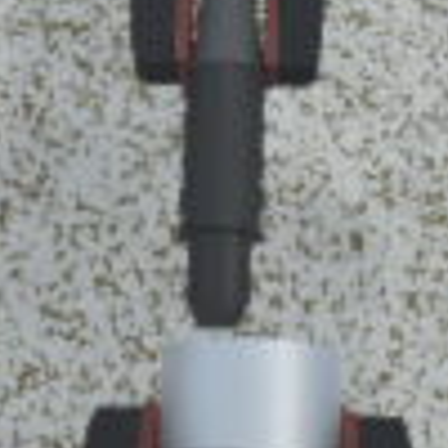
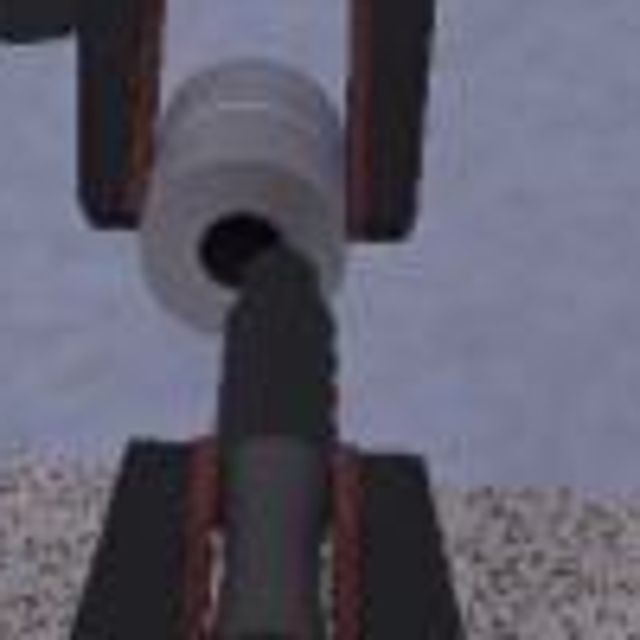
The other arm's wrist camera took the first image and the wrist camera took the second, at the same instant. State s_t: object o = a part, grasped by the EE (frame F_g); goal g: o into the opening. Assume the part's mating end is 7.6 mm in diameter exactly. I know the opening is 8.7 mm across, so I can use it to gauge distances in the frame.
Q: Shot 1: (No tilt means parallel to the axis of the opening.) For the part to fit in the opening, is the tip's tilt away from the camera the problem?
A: No
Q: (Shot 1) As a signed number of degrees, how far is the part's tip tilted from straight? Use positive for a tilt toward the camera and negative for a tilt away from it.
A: +3°
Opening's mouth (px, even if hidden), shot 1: [250, 349]
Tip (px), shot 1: [217, 326]
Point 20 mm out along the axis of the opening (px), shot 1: [254, 179]
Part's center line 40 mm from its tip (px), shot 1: [227, 12]
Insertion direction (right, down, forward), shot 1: [-0.04, 0.93, -0.36]
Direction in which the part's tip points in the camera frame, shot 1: [-0.04, 0.91, -0.41]
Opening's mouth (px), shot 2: [243, 252]
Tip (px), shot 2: [282, 266]
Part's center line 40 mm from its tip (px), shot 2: [271, 565]
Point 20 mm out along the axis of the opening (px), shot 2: [233, 370]
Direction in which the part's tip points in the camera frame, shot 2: [0.05, -0.37, 0.93]
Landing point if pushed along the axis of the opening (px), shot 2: [282, 253]
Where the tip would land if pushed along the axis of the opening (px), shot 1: [216, 347]
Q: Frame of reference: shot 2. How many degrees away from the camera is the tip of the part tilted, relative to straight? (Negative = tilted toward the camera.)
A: -3°
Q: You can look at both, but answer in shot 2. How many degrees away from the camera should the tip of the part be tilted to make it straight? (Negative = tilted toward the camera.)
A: 3°
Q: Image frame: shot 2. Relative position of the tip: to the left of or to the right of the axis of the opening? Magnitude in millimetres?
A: Right, 3.9 mm
